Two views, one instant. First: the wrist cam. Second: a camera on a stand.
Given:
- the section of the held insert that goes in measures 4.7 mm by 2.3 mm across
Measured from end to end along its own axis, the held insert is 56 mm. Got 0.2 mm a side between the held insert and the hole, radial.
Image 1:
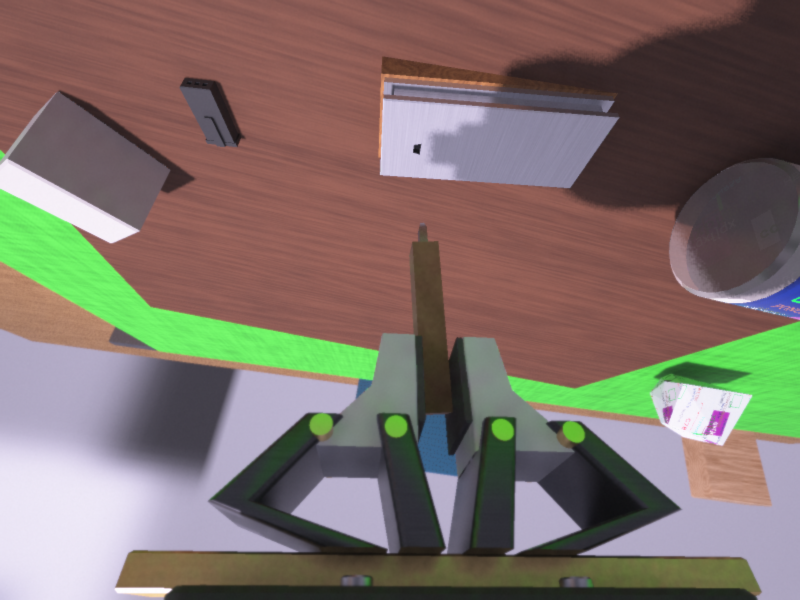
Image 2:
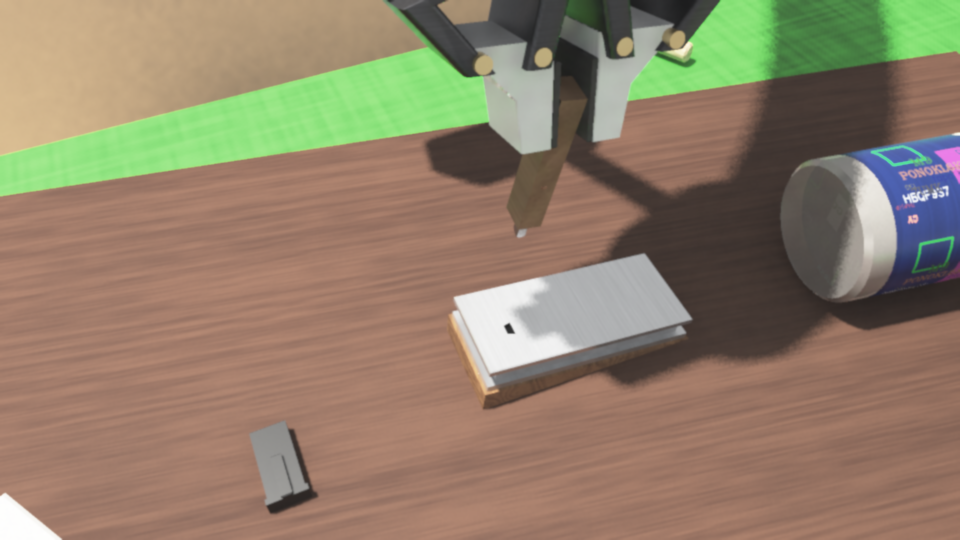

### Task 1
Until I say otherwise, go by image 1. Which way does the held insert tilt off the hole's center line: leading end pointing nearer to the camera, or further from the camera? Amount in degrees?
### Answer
6 deg nearer
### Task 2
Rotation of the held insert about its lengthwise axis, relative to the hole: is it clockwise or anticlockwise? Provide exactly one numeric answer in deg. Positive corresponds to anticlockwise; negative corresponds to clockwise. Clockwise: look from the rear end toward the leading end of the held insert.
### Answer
0
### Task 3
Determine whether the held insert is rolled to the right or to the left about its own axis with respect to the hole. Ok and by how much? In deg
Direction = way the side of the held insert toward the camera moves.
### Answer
0 deg
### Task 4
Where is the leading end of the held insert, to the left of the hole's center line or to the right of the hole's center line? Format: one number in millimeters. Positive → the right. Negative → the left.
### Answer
1.6
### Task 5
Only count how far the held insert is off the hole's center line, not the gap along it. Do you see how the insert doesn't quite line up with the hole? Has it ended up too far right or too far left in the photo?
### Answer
It's ended up too far right.
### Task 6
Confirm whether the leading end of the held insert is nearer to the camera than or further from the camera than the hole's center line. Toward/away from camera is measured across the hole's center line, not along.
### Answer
nearer
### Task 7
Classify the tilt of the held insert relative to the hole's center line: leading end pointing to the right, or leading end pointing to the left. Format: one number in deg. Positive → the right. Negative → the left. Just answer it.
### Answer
-3
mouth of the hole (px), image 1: [416, 149]
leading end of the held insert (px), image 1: [421, 224]
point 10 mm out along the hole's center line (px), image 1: [416, 170]
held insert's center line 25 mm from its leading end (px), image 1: [426, 301]
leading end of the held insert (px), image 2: [517, 234]
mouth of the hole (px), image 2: [509, 328]
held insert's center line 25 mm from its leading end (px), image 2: [536, 176]
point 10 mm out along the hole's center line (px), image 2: [512, 309]
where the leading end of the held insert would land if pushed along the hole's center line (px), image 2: [503, 314]
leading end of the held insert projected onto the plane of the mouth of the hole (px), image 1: [421, 134]
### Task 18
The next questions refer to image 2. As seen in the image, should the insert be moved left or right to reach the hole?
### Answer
Right
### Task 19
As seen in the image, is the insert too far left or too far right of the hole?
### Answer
Too far left
